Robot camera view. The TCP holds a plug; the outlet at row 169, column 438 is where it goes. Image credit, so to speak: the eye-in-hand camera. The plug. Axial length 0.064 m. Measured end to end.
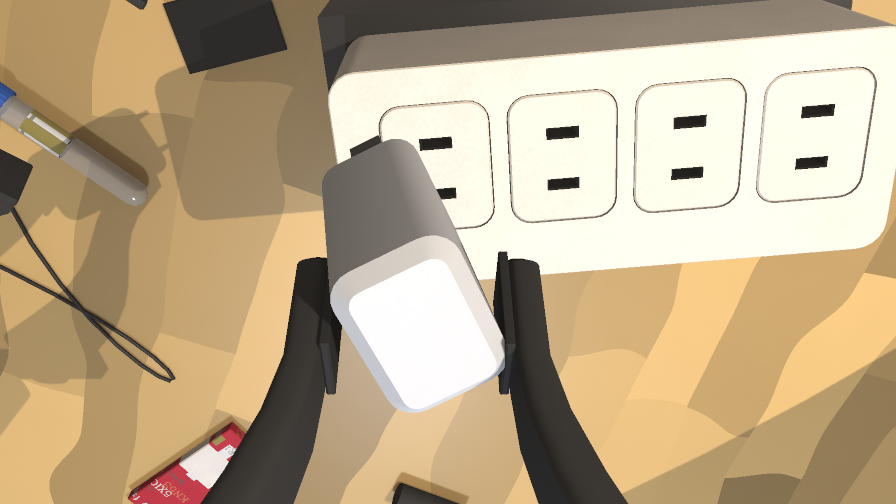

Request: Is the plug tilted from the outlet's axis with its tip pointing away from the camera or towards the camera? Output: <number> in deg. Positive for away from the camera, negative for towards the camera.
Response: +1
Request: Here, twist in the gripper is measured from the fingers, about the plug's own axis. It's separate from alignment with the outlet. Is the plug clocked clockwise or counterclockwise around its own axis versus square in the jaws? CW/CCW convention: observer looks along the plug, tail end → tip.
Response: counterclockwise
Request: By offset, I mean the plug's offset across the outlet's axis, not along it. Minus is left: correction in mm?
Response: 12.6 mm
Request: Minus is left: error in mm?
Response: -12.6 mm
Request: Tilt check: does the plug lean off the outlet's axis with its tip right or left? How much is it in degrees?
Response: 8 deg left
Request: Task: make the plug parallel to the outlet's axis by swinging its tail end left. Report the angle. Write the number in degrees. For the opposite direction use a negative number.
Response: +8
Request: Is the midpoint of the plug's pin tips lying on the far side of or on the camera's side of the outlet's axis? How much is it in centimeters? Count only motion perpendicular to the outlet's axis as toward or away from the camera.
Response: 0.88 cm to the camera's side
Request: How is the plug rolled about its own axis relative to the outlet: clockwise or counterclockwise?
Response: counterclockwise
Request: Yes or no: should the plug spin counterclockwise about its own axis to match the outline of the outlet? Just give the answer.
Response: no
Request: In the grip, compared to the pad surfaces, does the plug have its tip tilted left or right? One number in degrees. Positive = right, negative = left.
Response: -8
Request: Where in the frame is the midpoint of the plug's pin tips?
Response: [379, 171]
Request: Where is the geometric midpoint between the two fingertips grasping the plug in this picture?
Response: [418, 276]
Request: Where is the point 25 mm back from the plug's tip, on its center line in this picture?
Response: [393, 220]
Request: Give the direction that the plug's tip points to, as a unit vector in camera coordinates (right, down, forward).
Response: [-0.17, -0.42, 0.89]
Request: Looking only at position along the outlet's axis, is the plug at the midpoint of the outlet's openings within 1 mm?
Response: no
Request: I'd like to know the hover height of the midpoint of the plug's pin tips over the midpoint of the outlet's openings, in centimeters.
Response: 2.80
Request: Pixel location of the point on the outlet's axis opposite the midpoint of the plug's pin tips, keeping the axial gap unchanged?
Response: [439, 215]
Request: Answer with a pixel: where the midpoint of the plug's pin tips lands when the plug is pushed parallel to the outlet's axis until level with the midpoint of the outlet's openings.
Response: [386, 130]
